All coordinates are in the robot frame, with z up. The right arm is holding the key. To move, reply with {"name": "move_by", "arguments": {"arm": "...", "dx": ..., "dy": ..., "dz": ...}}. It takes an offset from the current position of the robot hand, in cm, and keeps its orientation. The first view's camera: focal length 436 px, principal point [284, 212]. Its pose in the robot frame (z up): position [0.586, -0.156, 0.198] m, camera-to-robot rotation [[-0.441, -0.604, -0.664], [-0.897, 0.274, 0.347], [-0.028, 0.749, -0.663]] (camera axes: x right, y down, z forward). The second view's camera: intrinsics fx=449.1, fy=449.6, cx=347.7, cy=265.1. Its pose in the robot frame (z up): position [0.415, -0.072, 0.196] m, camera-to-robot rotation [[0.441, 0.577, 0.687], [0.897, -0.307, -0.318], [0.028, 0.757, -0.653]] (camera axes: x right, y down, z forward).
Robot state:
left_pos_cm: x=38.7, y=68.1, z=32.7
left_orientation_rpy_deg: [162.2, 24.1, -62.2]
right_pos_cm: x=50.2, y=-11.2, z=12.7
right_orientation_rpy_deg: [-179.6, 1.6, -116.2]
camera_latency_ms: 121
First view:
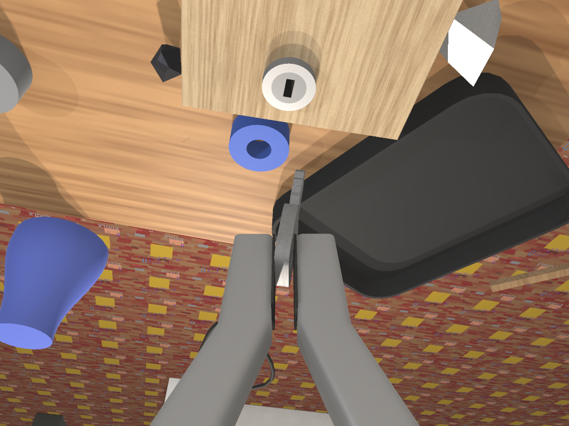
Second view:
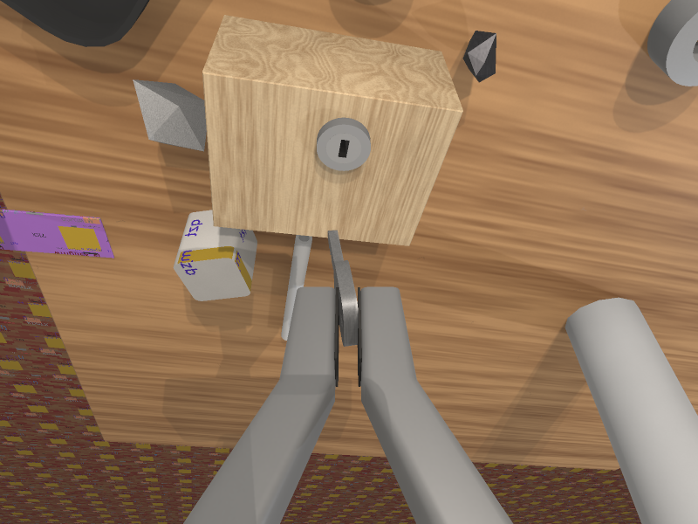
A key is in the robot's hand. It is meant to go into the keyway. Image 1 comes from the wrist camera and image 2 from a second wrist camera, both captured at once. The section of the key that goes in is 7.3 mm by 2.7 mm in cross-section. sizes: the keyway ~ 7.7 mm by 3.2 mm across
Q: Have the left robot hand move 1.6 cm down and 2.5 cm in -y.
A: {"name": "move_by", "arguments": {"arm": "left", "dx": 0.0, "dy": -2.5, "dz": -1.6}}
